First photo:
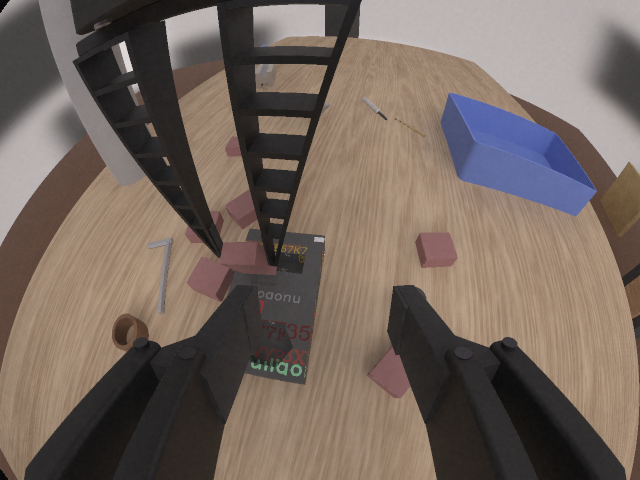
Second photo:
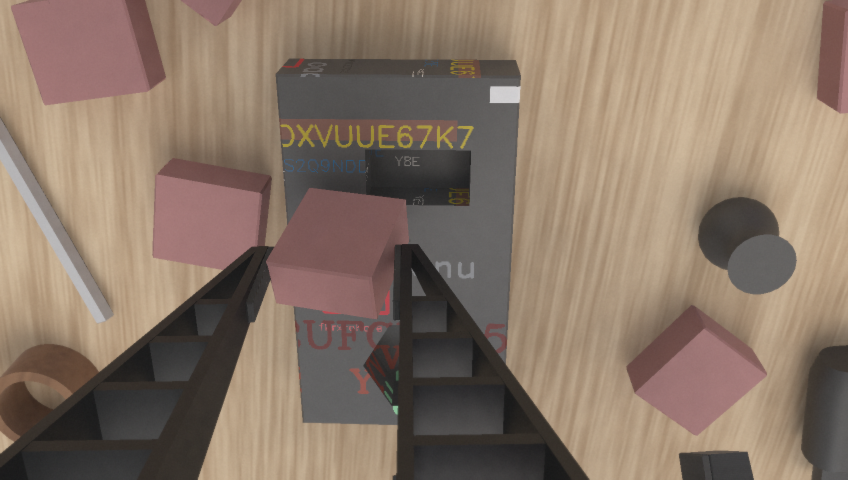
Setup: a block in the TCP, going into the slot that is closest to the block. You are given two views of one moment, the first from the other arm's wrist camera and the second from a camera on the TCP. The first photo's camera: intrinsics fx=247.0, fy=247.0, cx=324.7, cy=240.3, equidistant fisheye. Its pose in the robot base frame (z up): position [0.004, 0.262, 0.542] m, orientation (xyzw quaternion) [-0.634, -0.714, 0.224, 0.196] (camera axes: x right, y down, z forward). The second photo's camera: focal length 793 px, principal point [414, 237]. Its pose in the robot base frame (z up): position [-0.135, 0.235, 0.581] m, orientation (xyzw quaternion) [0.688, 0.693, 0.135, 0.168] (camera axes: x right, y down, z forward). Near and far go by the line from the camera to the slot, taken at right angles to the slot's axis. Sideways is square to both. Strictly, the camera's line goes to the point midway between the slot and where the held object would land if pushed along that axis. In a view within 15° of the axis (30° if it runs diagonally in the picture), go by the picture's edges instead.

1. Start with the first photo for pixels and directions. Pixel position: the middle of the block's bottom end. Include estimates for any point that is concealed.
[261, 264]

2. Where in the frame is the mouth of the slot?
[284, 262]

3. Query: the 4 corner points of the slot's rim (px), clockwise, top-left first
[269, 251], [305, 255], [301, 273], [264, 269]

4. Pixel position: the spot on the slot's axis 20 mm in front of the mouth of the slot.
[280, 244]

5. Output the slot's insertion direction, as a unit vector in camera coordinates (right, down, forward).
[0.00, 0.57, 0.82]

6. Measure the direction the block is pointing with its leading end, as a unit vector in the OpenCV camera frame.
[0.25, 0.32, 0.91]

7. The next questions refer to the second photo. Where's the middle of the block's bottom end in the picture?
[360, 213]

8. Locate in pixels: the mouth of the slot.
[417, 177]

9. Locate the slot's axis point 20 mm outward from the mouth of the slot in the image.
[413, 210]

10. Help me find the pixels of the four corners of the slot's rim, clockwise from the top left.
[364, 149], [471, 150], [469, 205], [366, 204]

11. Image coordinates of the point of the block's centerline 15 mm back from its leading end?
[339, 255]

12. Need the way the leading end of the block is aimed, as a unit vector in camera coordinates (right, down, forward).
[0.26, -0.65, 0.72]

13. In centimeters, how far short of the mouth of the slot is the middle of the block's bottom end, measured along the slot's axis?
0.56 cm

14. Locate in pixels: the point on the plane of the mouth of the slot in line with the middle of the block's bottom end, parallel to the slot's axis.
[362, 204]

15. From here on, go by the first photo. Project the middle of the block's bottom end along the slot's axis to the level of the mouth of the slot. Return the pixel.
[262, 269]

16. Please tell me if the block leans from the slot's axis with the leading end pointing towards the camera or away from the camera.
away

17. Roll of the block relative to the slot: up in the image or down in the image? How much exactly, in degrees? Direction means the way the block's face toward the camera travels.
0 degrees

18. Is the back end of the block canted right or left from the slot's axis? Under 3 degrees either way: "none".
left

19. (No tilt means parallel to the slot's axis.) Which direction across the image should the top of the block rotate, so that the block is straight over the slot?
Right

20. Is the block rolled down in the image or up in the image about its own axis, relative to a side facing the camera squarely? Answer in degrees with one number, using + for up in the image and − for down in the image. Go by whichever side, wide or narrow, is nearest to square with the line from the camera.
20

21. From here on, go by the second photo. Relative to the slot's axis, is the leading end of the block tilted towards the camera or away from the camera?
towards

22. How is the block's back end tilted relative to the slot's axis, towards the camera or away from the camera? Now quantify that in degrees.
19 degrees away
